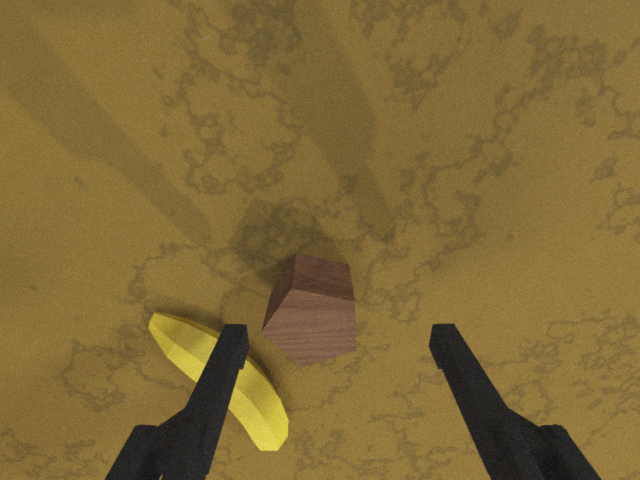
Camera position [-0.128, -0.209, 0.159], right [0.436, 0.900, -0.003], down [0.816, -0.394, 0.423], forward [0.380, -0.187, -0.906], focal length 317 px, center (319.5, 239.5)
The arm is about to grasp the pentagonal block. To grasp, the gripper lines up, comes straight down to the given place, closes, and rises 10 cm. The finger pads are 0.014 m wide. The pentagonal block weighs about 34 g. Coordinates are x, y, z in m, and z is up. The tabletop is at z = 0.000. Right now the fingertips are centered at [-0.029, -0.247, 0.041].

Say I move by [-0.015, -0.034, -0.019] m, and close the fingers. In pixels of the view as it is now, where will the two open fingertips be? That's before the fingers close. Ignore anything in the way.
[186, 312] and [348, 312]

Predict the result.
A finger hits the pentagonal block on the way in.

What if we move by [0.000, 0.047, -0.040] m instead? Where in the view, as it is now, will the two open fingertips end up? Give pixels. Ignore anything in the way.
[334, 257] and [488, 257]

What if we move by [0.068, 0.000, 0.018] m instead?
[310, 454] and [482, 454]

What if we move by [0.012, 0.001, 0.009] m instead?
[260, 366] and [447, 365]

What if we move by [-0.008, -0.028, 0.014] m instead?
[178, 367] and [373, 366]

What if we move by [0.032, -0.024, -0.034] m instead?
[253, 346] and [392, 346]
